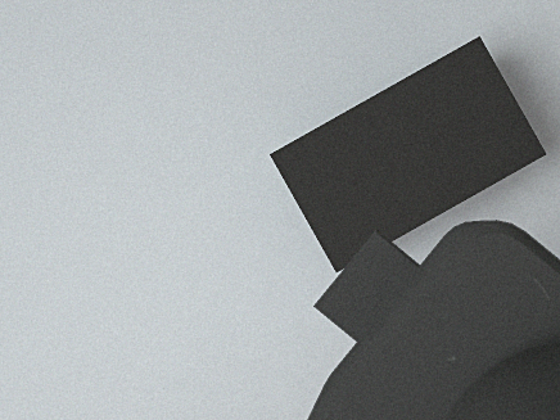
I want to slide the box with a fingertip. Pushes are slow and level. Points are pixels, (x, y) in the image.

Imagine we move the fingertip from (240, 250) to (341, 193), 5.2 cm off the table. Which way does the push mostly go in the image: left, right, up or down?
right

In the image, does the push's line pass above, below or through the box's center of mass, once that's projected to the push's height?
Through it

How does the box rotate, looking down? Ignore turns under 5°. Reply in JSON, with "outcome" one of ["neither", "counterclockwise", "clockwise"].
{"outcome": "neither"}
